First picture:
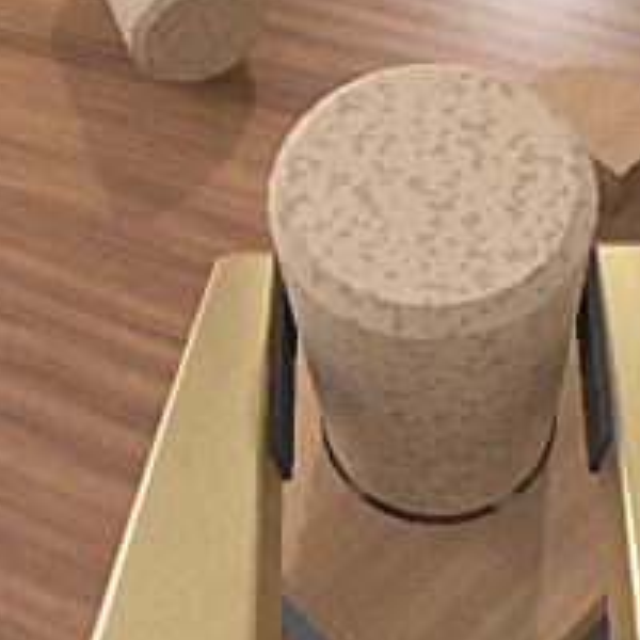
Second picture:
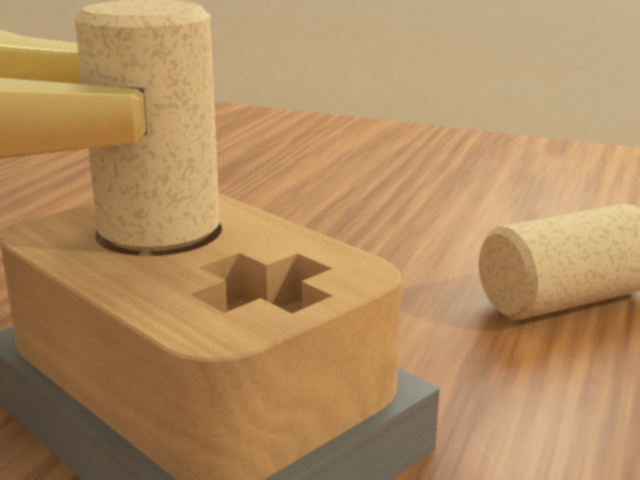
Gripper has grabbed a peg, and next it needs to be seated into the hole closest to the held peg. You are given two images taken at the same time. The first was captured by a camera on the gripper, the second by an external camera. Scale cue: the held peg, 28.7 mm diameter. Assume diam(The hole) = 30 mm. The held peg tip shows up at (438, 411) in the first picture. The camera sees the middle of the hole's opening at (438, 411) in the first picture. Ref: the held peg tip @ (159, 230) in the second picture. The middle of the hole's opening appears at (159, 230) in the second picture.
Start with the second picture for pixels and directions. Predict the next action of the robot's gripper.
It's lined up and straight, so slide it straight in.
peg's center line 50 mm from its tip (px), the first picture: (432, 189)
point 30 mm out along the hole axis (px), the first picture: (435, 299)
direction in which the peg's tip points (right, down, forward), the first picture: [0.02, 0.49, 0.87]
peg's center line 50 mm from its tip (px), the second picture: (143, 15)
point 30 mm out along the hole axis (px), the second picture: (150, 107)
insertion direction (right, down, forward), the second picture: [-0.01, 0.92, 0.39]
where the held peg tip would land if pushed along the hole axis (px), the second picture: (159, 230)
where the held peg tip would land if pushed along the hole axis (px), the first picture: (438, 411)
